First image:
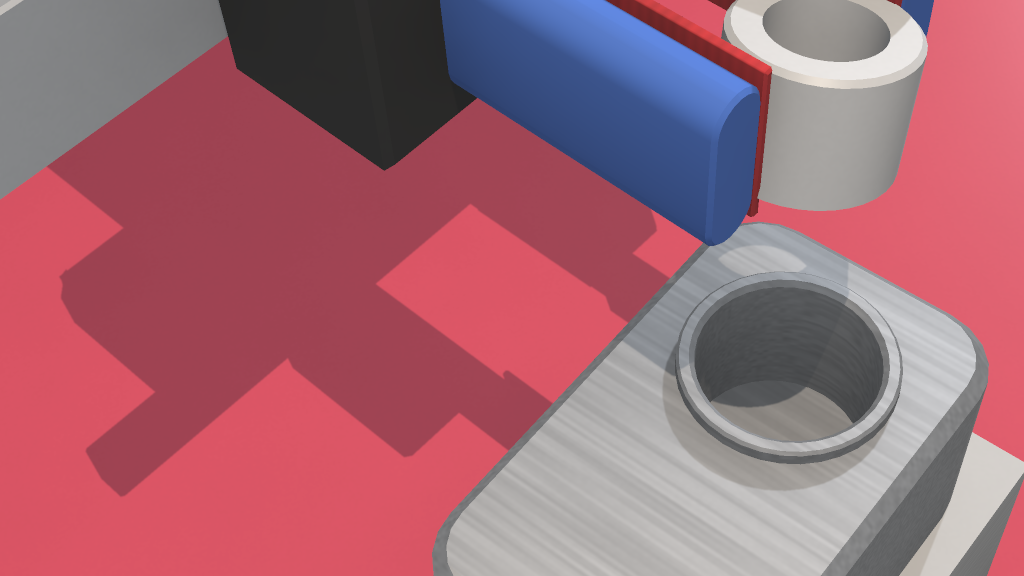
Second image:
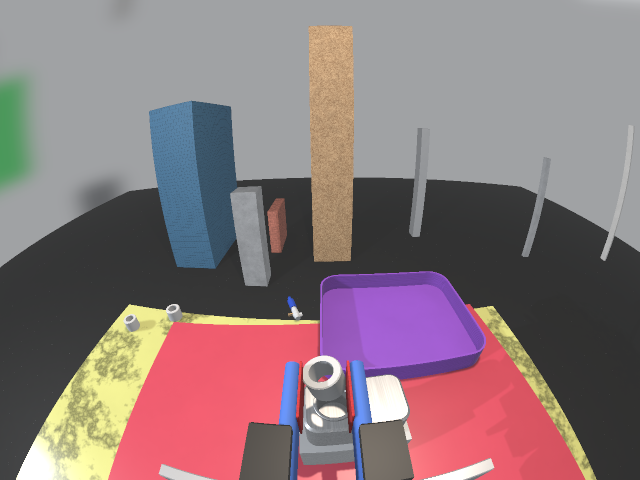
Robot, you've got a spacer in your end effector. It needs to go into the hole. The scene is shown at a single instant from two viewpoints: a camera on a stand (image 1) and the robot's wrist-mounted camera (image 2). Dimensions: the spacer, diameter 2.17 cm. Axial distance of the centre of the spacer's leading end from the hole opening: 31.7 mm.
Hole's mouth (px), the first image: [788, 358]
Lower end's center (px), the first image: [801, 152]
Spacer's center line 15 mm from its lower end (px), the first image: [824, 38]
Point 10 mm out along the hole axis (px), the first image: [795, 311]
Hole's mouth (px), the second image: [334, 402]
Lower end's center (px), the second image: [327, 384]
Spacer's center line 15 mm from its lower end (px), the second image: [321, 372]
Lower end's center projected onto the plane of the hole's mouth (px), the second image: [327, 408]
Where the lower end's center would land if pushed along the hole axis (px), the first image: [780, 318]
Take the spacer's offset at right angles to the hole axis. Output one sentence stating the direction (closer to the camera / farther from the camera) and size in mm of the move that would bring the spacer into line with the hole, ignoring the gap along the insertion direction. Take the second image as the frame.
Move it 4.8 mm farther from the camera.
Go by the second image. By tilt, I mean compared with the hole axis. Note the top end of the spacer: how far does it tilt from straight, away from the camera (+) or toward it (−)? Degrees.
-5°
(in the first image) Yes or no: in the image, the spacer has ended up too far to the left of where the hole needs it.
Yes
